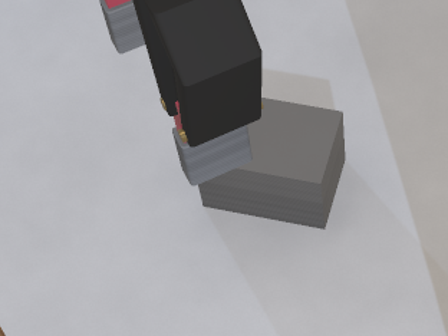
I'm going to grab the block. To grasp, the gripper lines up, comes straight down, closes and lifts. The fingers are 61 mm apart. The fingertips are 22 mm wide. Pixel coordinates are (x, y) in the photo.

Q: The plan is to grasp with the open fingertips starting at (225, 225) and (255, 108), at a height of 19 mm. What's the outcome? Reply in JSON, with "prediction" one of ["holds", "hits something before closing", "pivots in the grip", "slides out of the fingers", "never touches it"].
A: {"prediction": "holds"}
